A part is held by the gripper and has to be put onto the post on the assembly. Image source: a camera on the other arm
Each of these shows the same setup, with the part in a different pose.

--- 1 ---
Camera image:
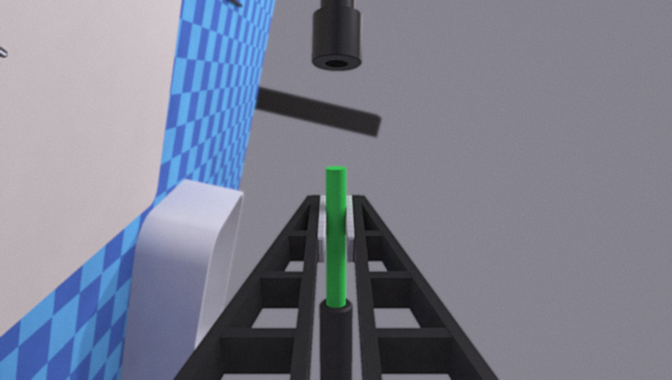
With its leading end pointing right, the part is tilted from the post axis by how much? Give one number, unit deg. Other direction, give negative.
-1
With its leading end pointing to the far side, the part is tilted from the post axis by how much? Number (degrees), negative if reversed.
-17
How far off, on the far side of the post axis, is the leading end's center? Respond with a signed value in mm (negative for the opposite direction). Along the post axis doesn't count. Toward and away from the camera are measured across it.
-0.1
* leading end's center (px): (336,63)
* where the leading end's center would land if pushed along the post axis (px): (336,168)

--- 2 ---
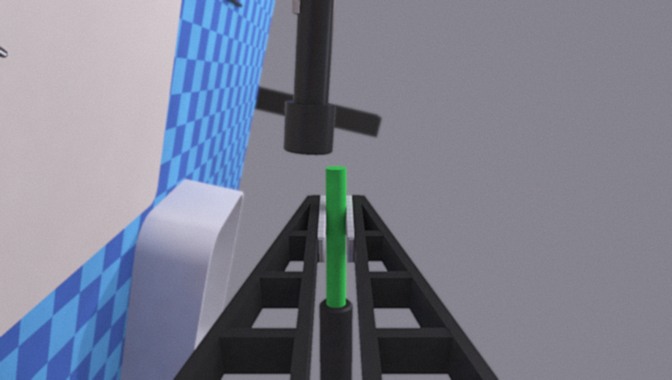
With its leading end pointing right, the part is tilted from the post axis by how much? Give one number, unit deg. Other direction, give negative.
-4
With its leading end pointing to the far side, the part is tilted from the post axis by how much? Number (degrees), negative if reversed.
1
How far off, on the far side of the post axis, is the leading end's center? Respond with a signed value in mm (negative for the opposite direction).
-2.2
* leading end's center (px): (308,150)
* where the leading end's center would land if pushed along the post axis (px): (308,169)

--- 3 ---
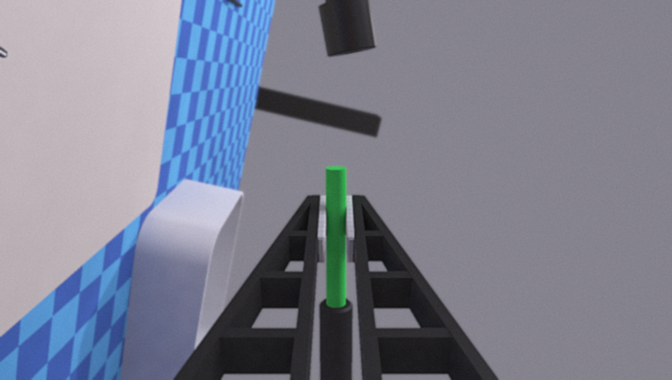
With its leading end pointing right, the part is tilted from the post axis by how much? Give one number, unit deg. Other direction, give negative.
11
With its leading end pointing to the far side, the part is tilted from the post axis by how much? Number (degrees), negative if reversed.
0
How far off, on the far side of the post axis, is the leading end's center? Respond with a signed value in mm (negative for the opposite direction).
1.3
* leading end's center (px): (352,52)
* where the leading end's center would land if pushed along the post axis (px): (351,167)

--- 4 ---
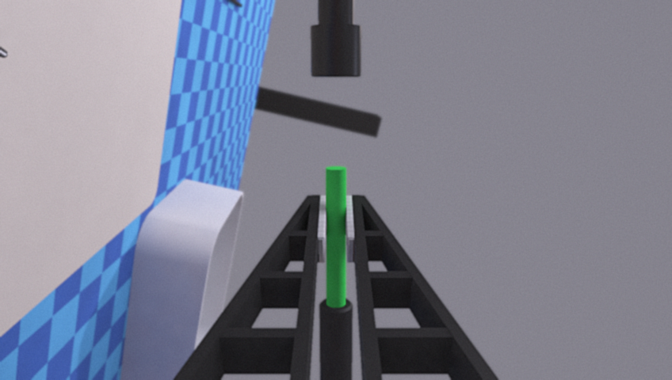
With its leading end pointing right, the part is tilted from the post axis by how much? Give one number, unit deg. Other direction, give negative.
0
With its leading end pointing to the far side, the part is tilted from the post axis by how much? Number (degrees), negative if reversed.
0
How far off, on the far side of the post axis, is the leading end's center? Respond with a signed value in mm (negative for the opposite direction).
0.0
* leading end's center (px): (335,76)
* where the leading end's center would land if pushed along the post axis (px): (335,168)

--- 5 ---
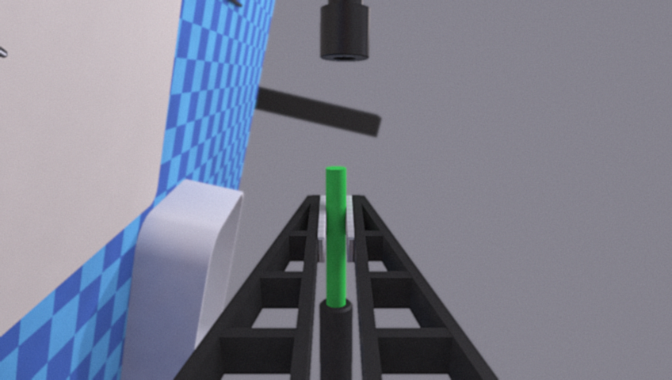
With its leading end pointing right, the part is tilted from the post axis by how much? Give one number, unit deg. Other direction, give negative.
-1
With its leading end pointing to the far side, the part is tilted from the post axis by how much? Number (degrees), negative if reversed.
-6
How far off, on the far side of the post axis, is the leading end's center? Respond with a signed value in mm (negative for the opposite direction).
2.4
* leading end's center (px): (344,58)
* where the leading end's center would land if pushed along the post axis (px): (344,166)

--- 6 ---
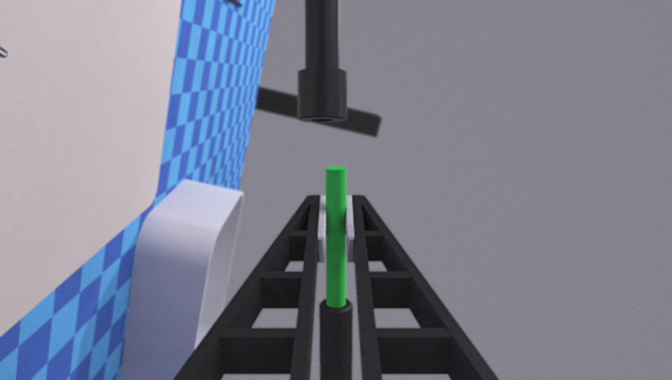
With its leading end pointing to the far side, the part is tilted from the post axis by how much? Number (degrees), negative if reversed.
-11
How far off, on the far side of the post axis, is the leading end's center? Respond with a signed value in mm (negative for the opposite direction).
-0.1
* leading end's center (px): (322,120)
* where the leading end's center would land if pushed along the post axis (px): (322,168)

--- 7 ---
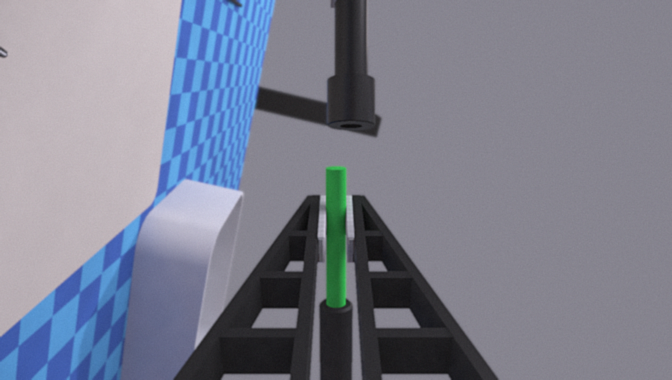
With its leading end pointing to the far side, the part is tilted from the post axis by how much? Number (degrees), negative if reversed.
-17
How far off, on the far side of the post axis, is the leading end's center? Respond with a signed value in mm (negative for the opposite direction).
1.2
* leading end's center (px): (351,126)
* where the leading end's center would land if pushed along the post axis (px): (350,167)

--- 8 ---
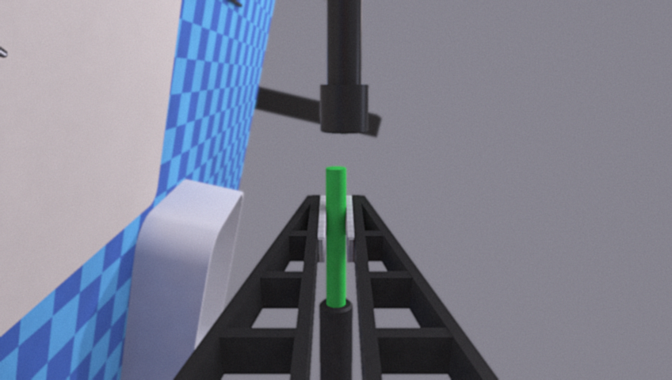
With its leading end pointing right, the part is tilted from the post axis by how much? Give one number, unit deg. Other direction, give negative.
0
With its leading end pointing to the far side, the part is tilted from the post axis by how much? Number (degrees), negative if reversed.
0
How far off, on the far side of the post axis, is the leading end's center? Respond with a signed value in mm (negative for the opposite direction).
2.4
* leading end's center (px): (344,131)
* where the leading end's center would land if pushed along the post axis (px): (343,166)
